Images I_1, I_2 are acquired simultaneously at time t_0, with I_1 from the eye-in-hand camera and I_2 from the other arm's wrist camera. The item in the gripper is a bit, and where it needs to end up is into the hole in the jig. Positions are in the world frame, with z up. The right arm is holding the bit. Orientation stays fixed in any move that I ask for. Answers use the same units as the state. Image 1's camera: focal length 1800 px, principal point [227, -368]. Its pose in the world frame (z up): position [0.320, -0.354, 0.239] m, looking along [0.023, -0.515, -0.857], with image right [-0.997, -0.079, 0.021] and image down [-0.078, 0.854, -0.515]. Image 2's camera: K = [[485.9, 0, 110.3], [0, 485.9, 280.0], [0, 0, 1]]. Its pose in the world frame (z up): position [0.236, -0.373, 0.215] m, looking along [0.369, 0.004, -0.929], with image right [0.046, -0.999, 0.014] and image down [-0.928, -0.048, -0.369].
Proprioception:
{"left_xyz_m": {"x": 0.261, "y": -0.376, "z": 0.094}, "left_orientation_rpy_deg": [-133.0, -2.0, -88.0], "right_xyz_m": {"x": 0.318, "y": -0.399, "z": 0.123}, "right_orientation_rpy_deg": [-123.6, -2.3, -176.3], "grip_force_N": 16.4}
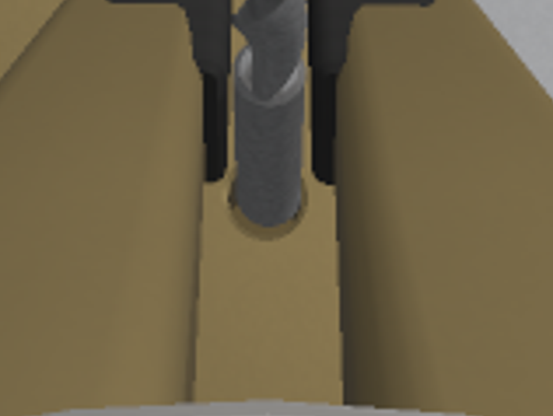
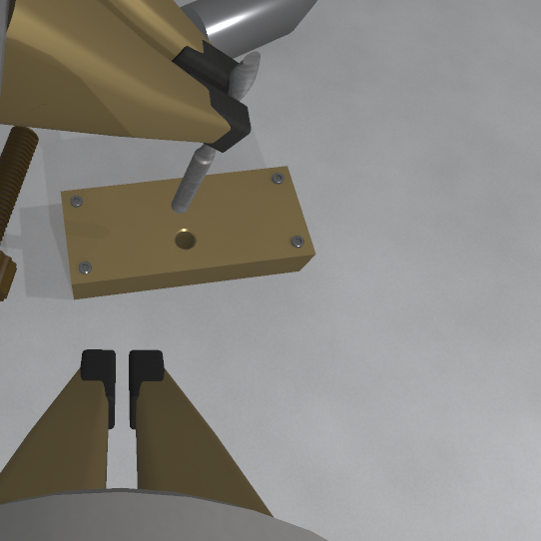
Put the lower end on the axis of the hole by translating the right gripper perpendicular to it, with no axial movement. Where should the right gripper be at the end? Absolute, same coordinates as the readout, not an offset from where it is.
{"x": 0.318, "y": -0.404, "z": 0.123}

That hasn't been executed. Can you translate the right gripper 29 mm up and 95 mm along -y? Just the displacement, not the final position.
{"x": 0.000, "y": -0.095, "z": 0.029}
